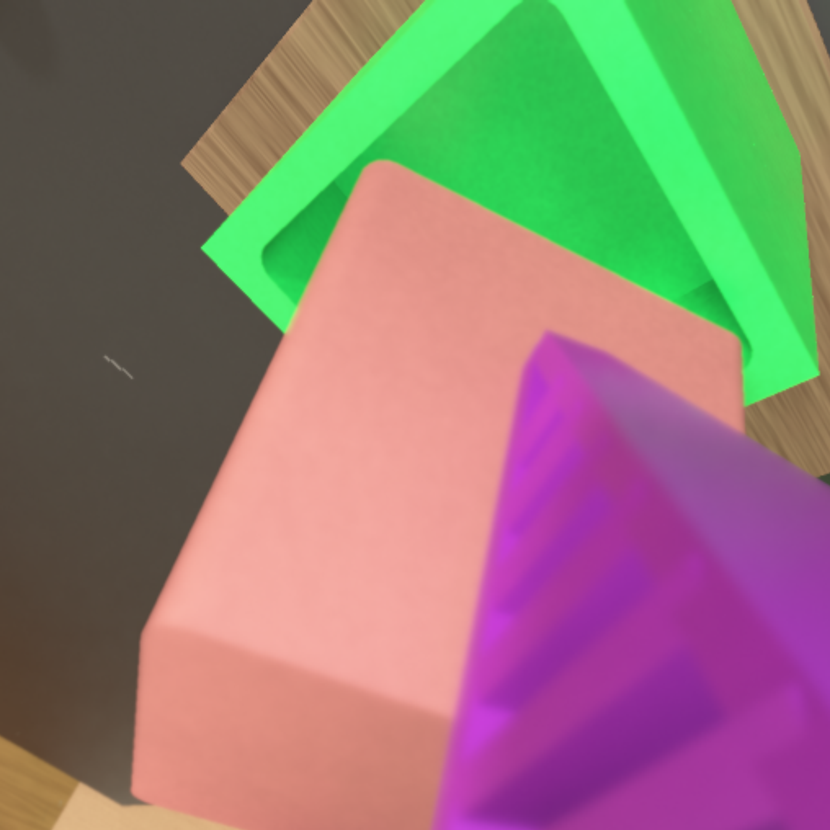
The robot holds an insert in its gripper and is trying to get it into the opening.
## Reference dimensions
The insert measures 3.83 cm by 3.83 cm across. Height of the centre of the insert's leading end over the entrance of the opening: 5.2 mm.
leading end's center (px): (485, 399)
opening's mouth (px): (498, 309)
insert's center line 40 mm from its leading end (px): (407, 741)
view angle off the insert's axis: 42 deg
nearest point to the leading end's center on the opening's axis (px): (488, 337)
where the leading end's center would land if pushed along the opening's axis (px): (495, 371)

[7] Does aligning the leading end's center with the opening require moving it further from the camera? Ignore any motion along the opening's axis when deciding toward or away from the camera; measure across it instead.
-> no

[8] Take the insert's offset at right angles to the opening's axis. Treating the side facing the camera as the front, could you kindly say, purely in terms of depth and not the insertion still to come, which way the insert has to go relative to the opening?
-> Toward the front

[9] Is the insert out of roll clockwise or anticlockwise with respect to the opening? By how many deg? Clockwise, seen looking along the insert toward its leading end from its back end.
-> anticlockwise, 27 deg

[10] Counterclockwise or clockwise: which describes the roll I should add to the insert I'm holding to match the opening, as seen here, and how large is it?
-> Clockwise, 27°.

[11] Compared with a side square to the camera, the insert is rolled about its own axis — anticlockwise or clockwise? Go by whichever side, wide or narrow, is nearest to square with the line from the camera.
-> clockwise

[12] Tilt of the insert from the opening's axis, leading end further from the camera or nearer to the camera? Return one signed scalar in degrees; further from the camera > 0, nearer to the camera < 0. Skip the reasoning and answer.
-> -3

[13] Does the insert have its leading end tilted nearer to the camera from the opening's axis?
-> yes
